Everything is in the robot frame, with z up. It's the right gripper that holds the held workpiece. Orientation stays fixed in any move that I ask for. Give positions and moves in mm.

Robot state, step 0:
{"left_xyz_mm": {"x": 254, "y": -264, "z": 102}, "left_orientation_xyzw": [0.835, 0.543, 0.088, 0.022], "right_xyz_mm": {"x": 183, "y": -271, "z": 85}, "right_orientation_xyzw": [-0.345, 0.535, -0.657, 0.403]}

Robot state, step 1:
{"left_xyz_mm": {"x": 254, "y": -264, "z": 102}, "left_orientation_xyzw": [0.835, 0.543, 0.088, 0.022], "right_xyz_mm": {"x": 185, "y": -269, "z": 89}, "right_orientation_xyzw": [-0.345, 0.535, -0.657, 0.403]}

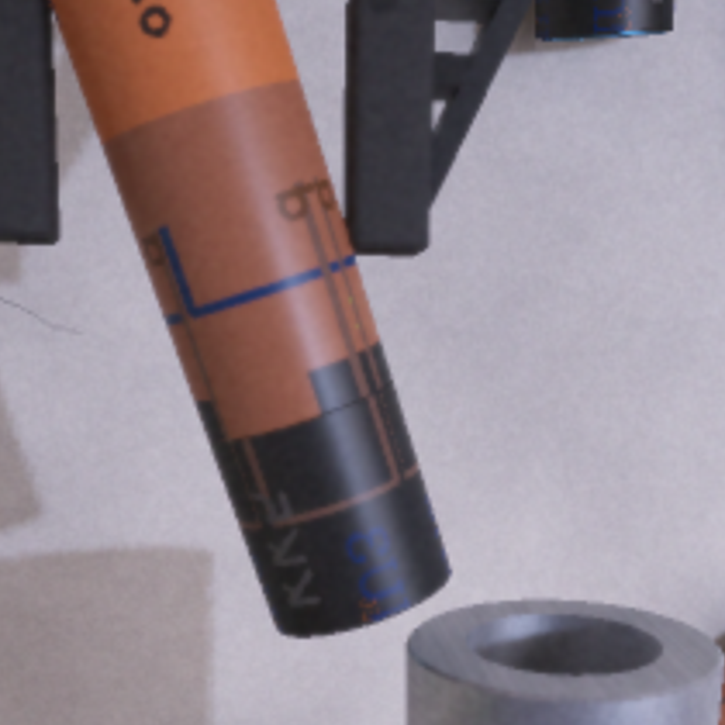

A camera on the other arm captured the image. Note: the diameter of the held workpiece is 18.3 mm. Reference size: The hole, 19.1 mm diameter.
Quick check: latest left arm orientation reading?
[0.835, 0.543, 0.088, 0.022]

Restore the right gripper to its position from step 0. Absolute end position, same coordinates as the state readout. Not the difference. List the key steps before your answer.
Now at {"x": 185, "y": -269, "z": 89}
Move by {"x": -2, "y": -2, "z": -4}
x: 185 - 2 = 183
y: -269 - 2 = -271
z: 89 - 4 = 85
So: {"x": 183, "y": -271, "z": 85}
